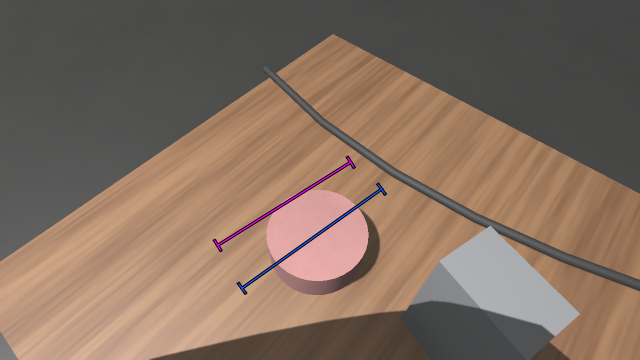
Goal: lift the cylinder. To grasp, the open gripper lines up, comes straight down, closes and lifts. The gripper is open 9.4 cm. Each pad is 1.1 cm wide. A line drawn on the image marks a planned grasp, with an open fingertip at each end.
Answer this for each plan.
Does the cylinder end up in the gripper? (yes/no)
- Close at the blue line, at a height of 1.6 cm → yes
